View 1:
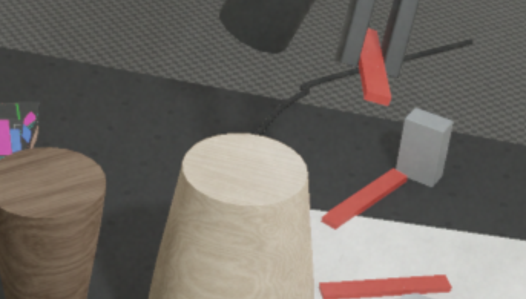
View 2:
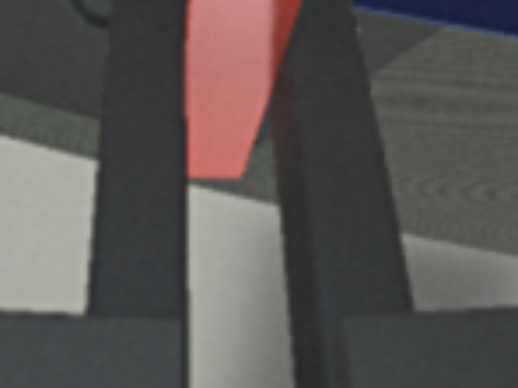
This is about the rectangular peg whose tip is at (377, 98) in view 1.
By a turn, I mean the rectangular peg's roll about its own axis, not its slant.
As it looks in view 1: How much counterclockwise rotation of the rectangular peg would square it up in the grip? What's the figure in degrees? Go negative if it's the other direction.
0
